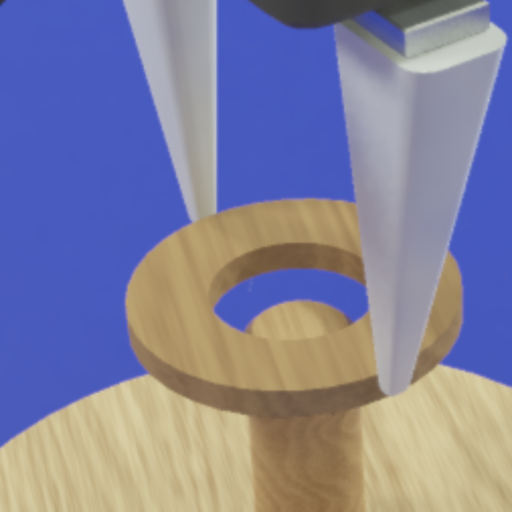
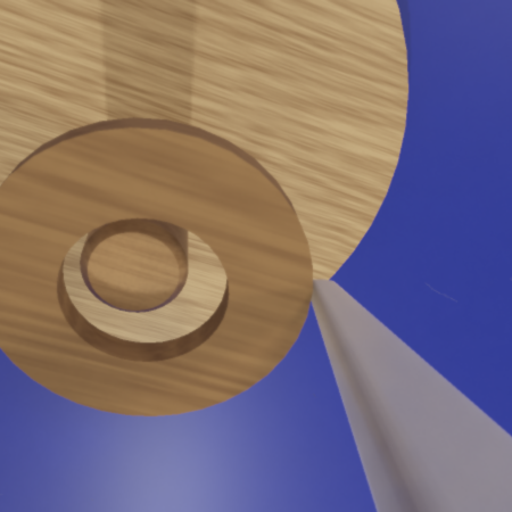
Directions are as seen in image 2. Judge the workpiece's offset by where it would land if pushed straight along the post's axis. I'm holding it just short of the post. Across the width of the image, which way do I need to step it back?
To the left.

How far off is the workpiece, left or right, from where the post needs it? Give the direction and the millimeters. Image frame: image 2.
2.7 mm right

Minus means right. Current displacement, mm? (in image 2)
-2.7 mm
